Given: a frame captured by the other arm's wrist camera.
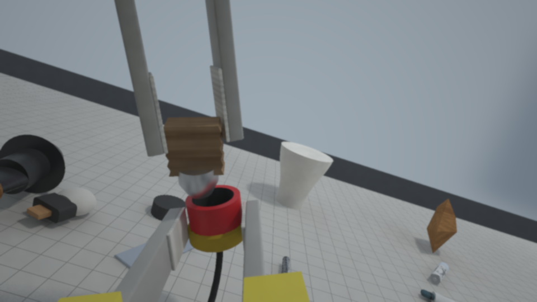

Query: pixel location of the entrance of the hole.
[213, 196]

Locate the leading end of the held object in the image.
[200, 191]

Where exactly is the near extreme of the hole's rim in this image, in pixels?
[214, 206]

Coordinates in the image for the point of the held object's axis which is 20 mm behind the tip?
[196, 157]

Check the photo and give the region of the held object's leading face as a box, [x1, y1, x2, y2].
[187, 184, 212, 198]

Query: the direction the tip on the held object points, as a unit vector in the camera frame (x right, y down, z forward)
[-0.01, 0.87, 0.49]

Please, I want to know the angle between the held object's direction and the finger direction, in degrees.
9

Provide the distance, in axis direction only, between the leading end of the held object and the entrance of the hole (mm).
4.2

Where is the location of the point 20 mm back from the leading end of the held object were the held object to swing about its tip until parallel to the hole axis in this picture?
[194, 155]

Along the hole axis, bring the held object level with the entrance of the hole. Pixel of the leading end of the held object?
[201, 198]

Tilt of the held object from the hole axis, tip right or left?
left

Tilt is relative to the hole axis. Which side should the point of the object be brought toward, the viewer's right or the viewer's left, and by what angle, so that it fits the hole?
The viewer's right, 3°

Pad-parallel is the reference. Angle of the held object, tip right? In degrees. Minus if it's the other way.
-1

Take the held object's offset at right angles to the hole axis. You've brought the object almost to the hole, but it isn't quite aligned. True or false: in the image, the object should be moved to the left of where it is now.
False

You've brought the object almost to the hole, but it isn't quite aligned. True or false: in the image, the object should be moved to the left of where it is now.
False

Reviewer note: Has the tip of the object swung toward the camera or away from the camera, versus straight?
The tip has swung 11° away from the camera.

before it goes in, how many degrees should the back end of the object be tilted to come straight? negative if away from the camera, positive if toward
-11°
